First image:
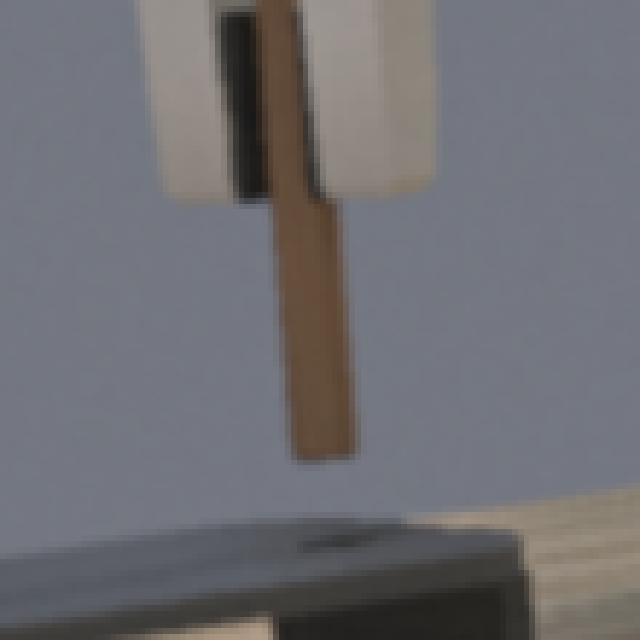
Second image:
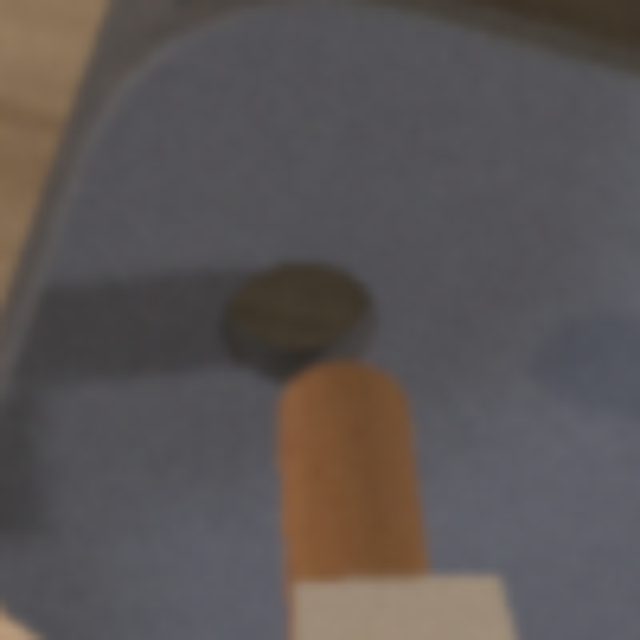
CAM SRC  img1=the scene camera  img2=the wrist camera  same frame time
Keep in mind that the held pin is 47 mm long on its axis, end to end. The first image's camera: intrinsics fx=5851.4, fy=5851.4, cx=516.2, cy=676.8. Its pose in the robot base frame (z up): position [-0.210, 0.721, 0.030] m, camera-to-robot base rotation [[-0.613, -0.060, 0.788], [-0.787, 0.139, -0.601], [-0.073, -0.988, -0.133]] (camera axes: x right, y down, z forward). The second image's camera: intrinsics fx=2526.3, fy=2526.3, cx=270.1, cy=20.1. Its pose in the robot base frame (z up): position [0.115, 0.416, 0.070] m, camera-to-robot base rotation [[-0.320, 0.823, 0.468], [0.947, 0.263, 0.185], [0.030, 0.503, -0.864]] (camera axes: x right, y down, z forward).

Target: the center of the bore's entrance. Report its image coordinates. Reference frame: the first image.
[332, 542]
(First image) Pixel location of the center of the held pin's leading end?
[325, 458]
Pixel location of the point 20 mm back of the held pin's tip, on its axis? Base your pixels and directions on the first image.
[306, 214]
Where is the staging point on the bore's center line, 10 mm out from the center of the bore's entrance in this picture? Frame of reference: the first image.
[323, 422]
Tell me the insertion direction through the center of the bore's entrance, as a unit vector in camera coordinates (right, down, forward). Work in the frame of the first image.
[0.07, 0.99, 0.13]
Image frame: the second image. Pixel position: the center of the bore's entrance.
[301, 326]
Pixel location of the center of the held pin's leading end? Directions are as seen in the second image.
[342, 409]
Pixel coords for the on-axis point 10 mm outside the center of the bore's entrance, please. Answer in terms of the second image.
[311, 471]
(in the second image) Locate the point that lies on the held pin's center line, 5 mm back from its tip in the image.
[349, 486]
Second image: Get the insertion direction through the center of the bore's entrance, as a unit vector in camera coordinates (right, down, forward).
[-0.03, -0.50, 0.86]
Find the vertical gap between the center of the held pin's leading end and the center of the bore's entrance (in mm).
7
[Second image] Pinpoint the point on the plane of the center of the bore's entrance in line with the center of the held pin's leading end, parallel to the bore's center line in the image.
[334, 308]
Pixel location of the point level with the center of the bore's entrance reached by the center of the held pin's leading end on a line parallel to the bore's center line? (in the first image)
[332, 545]
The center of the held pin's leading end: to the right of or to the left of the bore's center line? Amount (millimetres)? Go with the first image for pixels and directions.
0 mm
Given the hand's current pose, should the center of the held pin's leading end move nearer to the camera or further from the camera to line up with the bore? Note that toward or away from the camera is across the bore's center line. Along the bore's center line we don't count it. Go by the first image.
further
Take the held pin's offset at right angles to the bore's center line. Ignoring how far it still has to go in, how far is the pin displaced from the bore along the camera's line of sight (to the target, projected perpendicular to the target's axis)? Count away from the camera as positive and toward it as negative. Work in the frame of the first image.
-2 mm
